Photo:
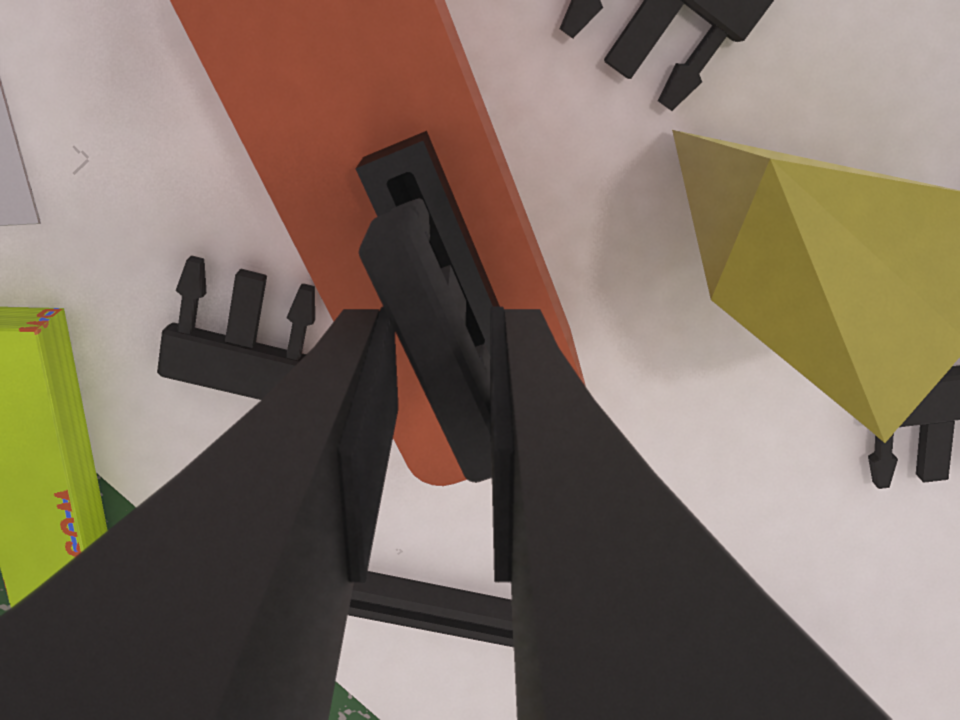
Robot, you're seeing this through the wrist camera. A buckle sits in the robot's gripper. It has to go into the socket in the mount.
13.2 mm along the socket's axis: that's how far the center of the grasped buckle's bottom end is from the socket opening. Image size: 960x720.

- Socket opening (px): (437, 265)
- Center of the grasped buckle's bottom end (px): (446, 286)
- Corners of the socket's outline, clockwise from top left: (384, 181), (411, 169), (486, 343), (461, 353)
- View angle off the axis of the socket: 18°
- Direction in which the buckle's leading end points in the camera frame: [-0.01, -0.41, 0.91]
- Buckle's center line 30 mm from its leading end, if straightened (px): (439, 353)
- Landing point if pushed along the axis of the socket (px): (449, 264)
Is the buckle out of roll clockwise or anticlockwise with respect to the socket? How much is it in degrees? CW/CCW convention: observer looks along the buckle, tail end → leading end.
0°
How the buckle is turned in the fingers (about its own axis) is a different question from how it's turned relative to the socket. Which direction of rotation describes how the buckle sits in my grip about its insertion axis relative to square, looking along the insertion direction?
Counterclockwise
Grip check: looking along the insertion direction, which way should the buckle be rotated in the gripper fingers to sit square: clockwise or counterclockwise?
Clockwise
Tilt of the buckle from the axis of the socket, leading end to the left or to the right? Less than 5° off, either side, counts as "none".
none
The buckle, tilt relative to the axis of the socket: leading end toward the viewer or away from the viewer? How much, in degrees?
0°
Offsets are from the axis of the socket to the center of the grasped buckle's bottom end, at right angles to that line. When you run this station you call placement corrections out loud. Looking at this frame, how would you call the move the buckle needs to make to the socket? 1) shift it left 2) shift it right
1
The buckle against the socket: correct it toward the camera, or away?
away
